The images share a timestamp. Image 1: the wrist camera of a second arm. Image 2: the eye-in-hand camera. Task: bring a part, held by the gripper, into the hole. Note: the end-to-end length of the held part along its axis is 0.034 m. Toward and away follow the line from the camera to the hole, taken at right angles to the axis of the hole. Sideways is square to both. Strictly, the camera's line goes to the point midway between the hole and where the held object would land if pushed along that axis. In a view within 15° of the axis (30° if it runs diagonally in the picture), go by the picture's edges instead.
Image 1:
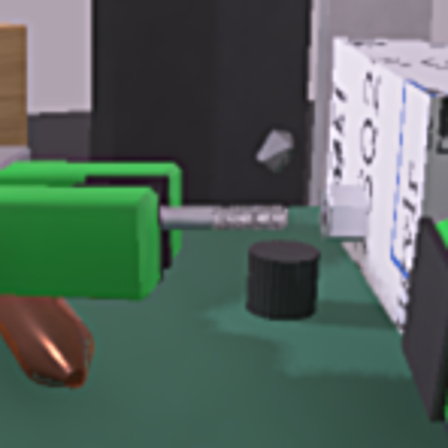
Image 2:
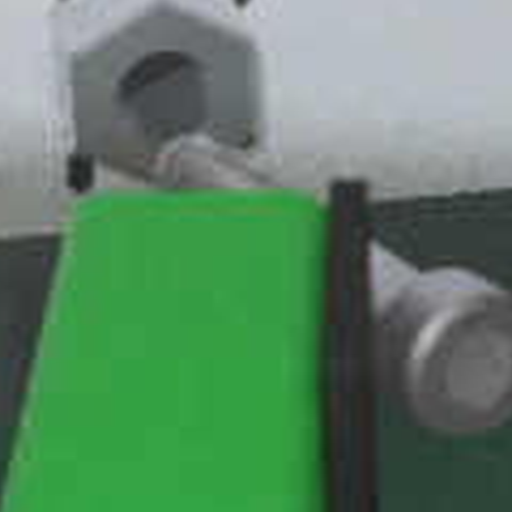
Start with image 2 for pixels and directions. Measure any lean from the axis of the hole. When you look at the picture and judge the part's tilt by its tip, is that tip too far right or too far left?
The tip is too far left.

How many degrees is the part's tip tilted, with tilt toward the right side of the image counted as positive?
-15°

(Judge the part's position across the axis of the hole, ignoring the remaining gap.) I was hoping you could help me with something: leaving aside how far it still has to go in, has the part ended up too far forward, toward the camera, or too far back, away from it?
back

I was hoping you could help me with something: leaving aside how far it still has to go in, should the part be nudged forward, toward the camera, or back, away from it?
forward

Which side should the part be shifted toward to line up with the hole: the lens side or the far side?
the lens side
